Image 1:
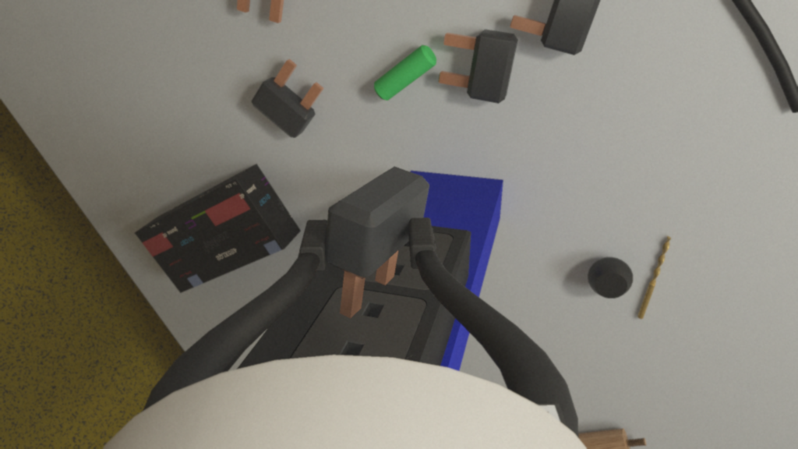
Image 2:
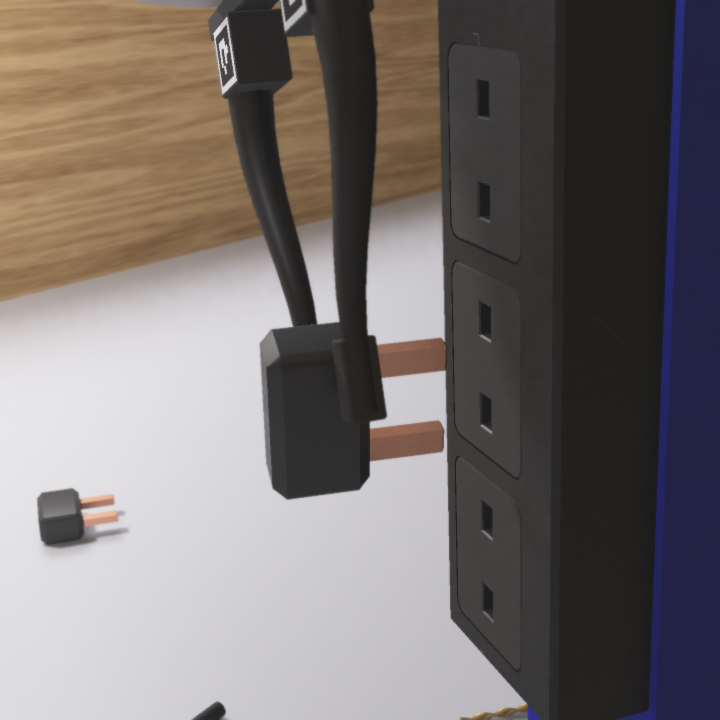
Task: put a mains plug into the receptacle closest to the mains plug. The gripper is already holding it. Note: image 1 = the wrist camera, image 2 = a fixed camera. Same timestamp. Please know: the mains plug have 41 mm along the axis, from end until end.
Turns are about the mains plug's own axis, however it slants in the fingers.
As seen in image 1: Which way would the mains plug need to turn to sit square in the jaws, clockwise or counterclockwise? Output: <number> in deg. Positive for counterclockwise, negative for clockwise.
30

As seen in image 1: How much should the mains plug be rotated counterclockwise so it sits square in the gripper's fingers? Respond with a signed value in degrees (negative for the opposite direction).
30
